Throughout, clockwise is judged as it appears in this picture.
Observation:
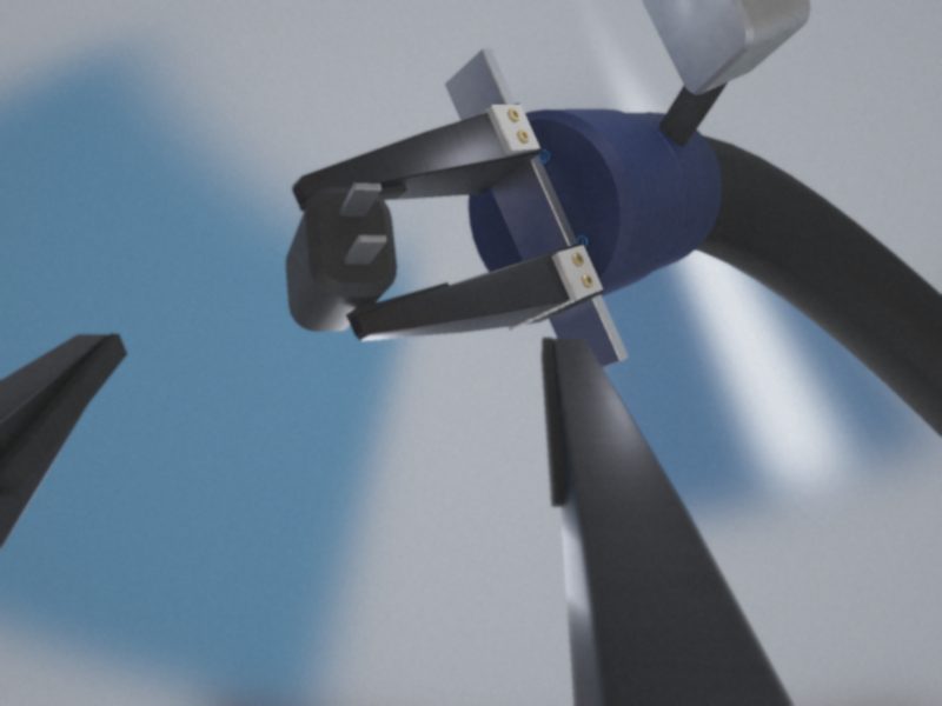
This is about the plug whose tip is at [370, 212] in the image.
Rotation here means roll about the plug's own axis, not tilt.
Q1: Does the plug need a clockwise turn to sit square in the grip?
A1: No
